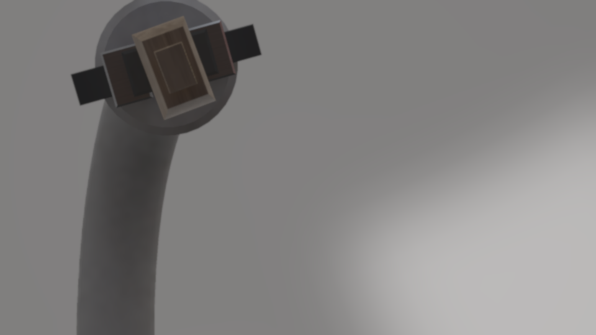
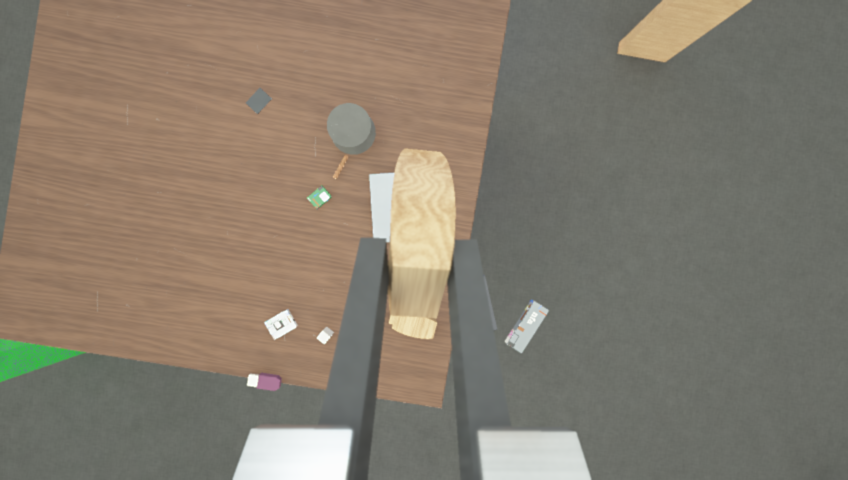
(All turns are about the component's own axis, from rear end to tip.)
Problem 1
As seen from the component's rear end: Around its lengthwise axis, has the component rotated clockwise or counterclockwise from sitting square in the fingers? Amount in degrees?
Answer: Clockwise, 5 degrees
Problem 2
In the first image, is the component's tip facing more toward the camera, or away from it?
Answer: Toward
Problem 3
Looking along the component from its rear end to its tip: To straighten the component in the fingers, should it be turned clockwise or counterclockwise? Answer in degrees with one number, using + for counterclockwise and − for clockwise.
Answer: +5
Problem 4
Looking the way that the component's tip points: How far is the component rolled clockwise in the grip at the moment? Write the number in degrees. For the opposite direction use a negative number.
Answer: +5
